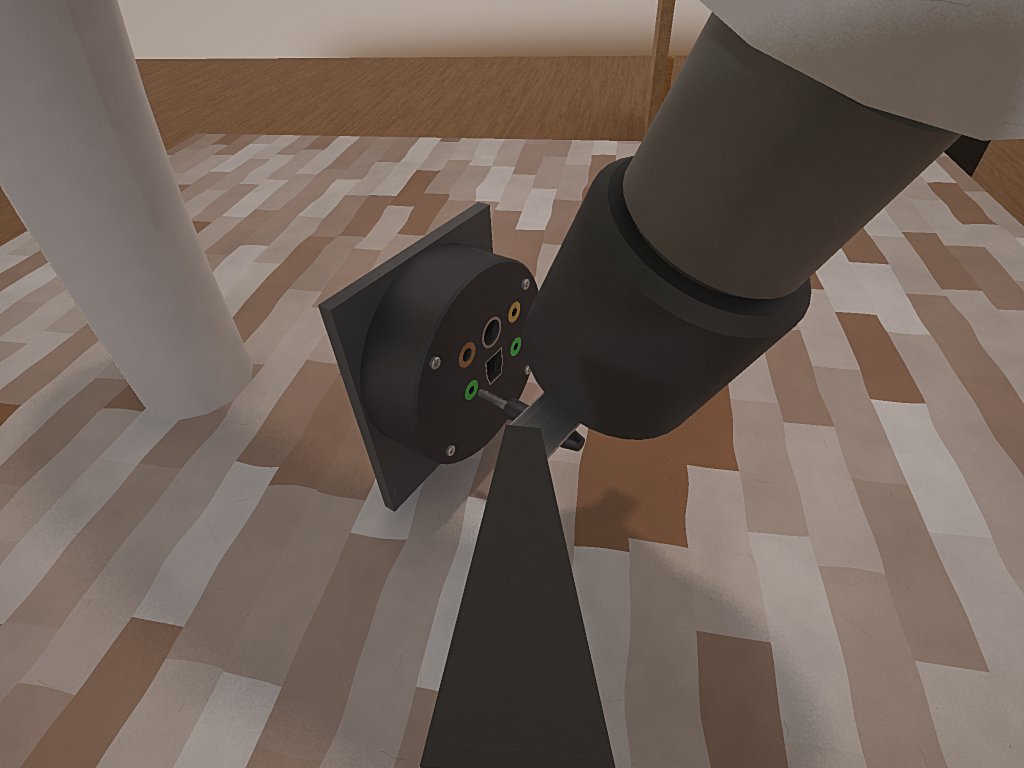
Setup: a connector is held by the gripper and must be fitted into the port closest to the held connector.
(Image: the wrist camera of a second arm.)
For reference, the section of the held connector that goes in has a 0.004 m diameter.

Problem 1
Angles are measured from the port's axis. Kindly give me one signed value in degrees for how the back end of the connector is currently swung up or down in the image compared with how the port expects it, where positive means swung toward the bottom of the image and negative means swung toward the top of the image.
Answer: +4°
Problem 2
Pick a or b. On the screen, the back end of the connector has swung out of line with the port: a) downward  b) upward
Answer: a
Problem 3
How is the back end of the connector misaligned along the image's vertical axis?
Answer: Tilted down
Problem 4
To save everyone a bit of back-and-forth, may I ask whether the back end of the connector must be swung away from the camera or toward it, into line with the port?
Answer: Away
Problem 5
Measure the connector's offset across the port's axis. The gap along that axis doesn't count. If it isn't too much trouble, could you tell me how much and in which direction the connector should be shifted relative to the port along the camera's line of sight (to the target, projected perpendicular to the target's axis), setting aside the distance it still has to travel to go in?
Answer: 1.9 mm toward the camera
